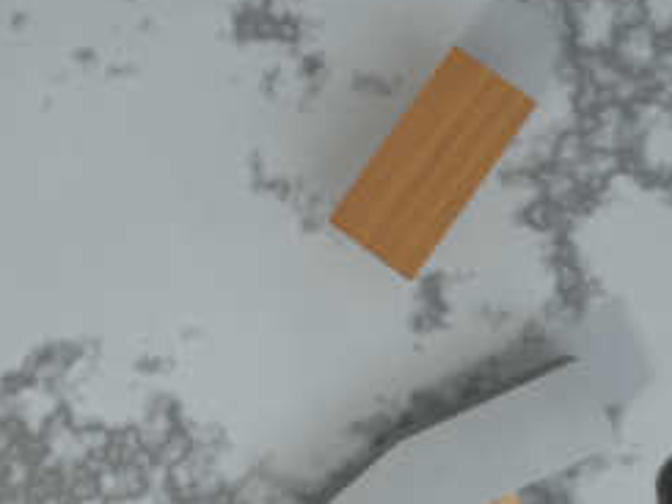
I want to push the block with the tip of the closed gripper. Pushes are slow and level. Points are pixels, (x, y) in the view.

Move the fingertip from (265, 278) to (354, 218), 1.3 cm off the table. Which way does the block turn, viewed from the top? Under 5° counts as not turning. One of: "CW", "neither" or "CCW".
neither
